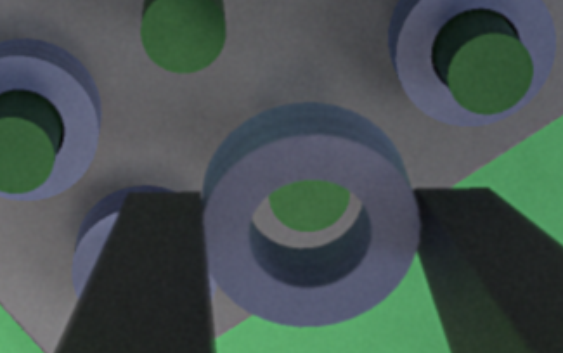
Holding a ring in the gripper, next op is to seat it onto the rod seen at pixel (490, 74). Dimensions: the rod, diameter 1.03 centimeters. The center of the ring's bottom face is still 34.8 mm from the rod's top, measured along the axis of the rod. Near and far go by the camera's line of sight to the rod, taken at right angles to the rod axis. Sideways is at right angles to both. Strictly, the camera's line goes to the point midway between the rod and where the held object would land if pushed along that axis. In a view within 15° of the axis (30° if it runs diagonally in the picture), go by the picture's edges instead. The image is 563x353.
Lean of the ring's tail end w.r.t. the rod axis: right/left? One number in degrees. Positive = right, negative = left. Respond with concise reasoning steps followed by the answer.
Leading end at [304, 196]
10 mm back along its center line: [311, 245]
If it were straight, that would be at [313, 240]
The difference has a component of 3.7 px left
At about 10.94 px/mm, that's 3.7 / 10.94 = 0.3 mm
Its tail end leans asin(0.3 / 10) = 2° that way, so its leading end points right
Answer: -2

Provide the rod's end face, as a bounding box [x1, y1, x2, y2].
[448, 33, 533, 114]

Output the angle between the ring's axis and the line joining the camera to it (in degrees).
27

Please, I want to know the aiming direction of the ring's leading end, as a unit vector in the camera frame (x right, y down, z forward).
[0.02, -0.48, 0.88]

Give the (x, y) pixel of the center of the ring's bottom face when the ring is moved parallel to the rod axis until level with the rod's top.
[281, 81]
